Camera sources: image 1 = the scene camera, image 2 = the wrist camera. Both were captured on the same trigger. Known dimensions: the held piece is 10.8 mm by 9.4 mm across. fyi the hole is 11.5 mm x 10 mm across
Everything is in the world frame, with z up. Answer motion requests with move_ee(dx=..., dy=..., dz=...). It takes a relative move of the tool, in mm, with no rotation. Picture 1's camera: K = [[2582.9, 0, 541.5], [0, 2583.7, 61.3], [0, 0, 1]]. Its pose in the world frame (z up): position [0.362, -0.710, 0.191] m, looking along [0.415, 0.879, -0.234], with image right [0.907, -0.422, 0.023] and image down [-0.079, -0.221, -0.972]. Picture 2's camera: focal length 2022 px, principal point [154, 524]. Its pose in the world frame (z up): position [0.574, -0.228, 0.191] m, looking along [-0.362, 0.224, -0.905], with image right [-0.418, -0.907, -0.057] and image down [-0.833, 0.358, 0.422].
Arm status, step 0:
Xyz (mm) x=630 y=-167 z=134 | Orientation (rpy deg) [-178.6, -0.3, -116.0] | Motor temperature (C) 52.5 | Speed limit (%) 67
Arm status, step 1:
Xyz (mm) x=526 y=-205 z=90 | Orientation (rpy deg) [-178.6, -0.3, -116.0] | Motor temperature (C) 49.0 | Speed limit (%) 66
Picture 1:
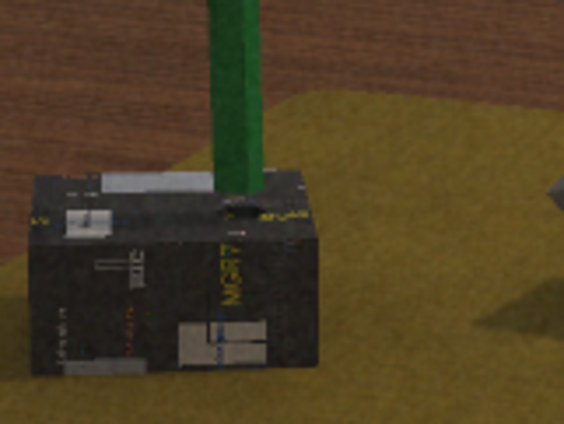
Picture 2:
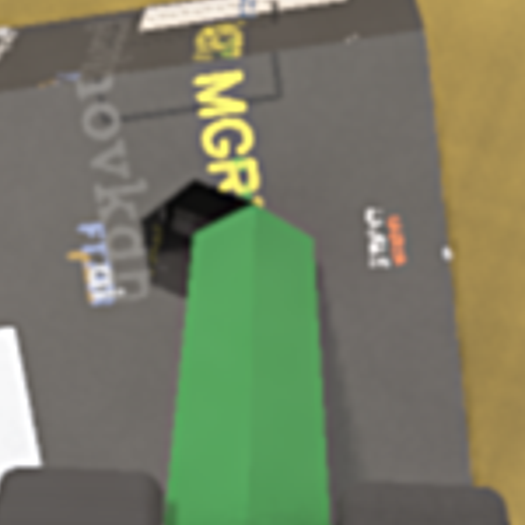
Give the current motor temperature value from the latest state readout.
49.0 C
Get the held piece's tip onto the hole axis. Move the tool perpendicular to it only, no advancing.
move_ee(dx=2, dy=4, dz=0)
